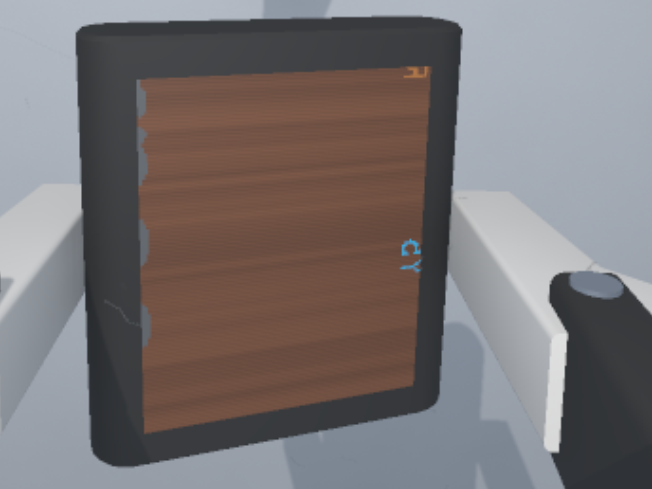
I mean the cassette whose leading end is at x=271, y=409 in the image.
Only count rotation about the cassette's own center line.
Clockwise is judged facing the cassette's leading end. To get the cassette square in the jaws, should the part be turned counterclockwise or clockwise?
Counterclockwise

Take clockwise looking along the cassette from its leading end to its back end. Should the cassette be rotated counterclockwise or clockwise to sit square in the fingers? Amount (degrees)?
Counterclockwise, 17°

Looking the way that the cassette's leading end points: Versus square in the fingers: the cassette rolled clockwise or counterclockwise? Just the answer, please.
Counterclockwise

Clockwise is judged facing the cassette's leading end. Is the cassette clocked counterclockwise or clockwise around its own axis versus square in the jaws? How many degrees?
Clockwise, 17°
